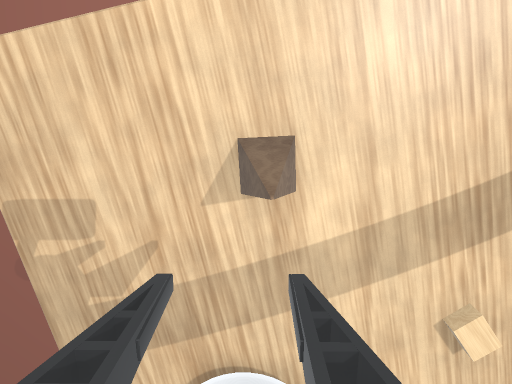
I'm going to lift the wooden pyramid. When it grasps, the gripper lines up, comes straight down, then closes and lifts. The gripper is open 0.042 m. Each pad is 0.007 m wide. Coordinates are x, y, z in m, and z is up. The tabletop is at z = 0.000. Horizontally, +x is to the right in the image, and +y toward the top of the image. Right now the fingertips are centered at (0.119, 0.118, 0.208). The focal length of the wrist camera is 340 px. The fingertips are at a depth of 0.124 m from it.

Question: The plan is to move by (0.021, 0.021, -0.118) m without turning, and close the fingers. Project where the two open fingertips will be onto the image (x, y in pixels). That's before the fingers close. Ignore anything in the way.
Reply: (243, 167) and (304, 167)

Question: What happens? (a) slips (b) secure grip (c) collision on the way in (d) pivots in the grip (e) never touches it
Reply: e
